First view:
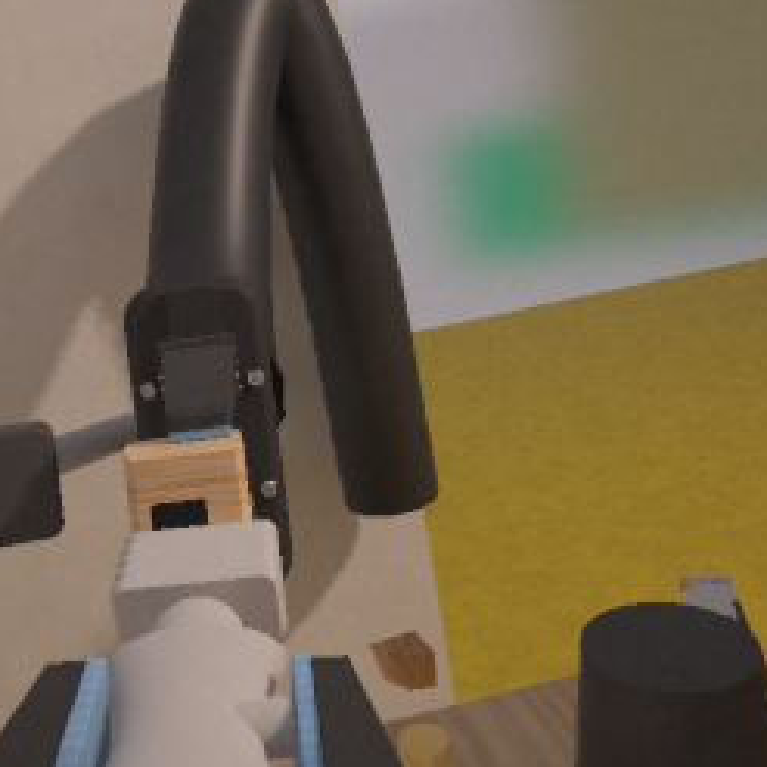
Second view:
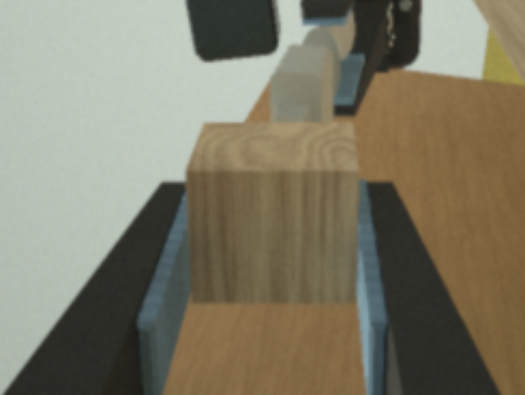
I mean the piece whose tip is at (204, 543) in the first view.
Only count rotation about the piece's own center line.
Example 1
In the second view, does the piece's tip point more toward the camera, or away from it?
Toward

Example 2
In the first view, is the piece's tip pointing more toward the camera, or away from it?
Away

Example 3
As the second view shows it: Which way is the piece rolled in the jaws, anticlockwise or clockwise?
Clockwise
